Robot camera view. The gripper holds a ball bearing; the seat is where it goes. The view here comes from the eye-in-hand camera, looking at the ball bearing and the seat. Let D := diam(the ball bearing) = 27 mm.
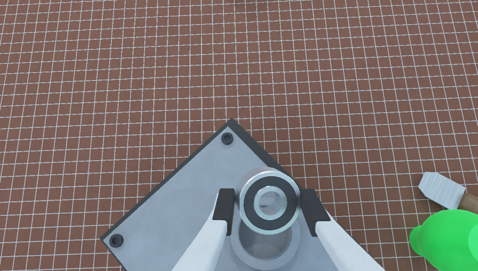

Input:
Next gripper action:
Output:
Swing the ball bearing's back end 10 degrees to the left and 19 degrees toward the top of the picture, pivoting on its leading end. Move the ball bearing 0.1 cm to the right and 1.6 cm toward the bottom of the picture. Then push it straight in.
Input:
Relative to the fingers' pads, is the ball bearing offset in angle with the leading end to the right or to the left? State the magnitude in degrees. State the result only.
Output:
left, 10 degrees
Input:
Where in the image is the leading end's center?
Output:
(263, 196)
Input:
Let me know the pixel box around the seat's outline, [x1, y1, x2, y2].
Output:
[238, 205, 291, 260]
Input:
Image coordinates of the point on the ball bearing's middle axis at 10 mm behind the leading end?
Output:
(269, 201)
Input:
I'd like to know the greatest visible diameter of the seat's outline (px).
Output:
56 px
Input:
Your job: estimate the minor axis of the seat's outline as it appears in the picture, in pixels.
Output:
53 px
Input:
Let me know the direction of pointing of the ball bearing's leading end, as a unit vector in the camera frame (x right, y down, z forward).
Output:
[-0.15, -0.05, 0.99]
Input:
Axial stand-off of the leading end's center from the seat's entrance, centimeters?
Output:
Hard to tell when looking along the axis: probably 1.8 to 3.7 cm. A look from the side would settle it.
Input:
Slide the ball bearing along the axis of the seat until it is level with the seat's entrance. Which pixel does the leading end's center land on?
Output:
(261, 200)
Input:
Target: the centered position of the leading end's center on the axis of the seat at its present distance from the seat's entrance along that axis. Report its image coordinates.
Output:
(267, 232)
